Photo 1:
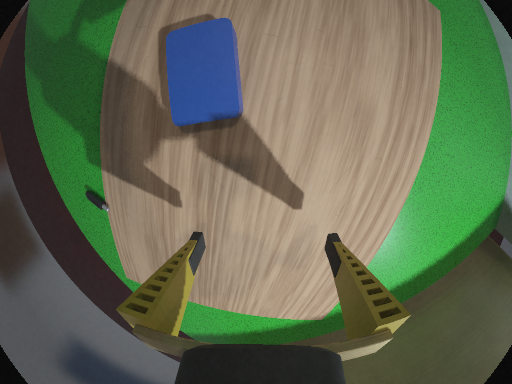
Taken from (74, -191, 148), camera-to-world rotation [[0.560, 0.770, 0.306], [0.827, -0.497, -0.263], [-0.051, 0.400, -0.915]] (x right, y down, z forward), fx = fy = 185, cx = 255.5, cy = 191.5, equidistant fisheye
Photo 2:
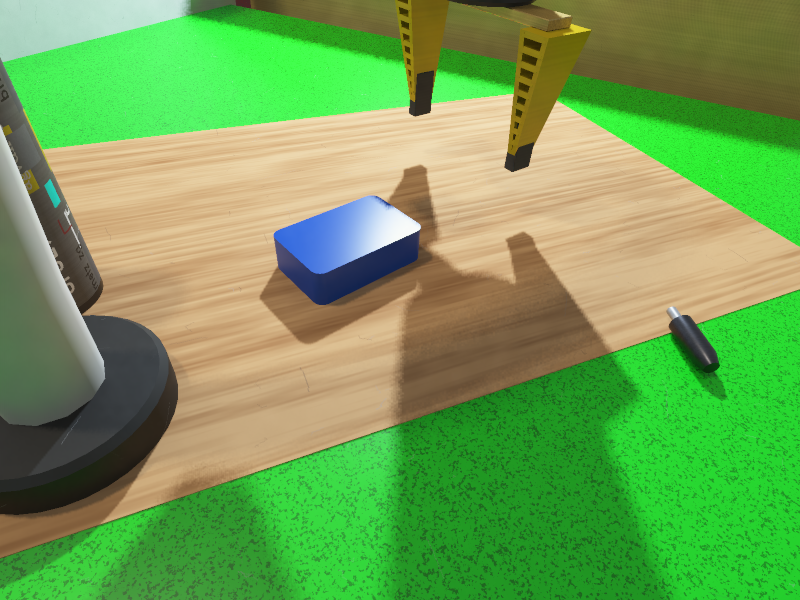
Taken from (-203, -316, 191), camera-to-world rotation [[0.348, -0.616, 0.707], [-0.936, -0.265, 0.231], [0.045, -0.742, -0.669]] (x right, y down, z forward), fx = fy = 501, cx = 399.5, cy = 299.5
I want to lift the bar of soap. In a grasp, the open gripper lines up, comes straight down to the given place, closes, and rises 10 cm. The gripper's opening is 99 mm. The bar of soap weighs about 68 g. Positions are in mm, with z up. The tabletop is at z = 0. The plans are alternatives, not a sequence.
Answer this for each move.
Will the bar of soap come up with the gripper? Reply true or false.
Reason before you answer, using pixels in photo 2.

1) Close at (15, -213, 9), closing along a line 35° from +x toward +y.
Open fingertips: (338, 211) and (368, 311)
Their height above the table: 9 mm
Way in: clear.
The fingers overlap it by 14 mm from their tips.
Width at the pads: 60 mm
Once gripped, the pads press on it about 15° from head-on.
Weight: about 68 g
Center of mass: (349, 246), 0 mm horizontally from the middle of where it's gripped
The pads can hold that.
Answer: true

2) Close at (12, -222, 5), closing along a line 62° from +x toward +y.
Open fingertips: (315, 229) and (419, 312)
Their height above the table: 5 mm
Way in: clear.
The fingers overlap it by 17 mm from their tips.
Width at the pads: 48 mm
Once gripped, the pads press on it head-on.
Weight: about 68 g
Center of mass: (349, 246), 1 mm horizontally from the middle of where it's gripped
The pads can hold that.
Answer: true

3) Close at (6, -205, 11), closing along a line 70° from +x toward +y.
Open fingertips: (278, 224) and (396, 296)
Their height above the table: 11 mm
Way in: clear.
The fingers overlap it by 11 mm from their tips.
Width at the pads: 50 mm
Once gripped, the pads press on it about 5° from head-on.
Weight: about 68 g
Center of mass: (349, 246), 15 mm horizontally from the middle of where it's gripped
The pads can hold that.
Answer: true

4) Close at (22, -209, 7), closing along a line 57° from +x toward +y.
Open fingertips: (311, 213) and (398, 294)
Their height above the table: 7 mm
Way in: clear.
The fingers overlap it by 15 mm from their tips.
Width at the pads: 50 mm
Once gripped, the pads press on it head-on.
Weight: about 68 g
Center of mass: (349, 246), 2 mm horizontally from the middle of where it's gripped
The pads can hold that.
Answer: true

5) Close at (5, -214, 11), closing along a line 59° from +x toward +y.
Open fingertips: (301, 223) and (398, 310)
Their height above the table: 11 mm
Way in: clear.
The fingers overlap it by 12 mm from their tips.
Width at the pads: 49 mm
Once gripped, the pads press on it head-on.
Weight: about 68 g
Center of mass: (349, 246), 11 mm horizontally from the middle of where it's gripped
The pads can hold that.
Answer: true

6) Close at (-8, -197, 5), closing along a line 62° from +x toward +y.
Open fingertips: (265, 237) and (362, 323)
Their height above the table: 5 mm
Way in: clear.
The fingers overlap it by 18 mm from their tips.
Width at the pads: 49 mm
Once gripped, the pads press on it head-on.
Weight: about 68 g
Center of mass: (349, 246), 31 mm horizontally from the middle of where it's gripped
The pads can hold that.
Answer: true
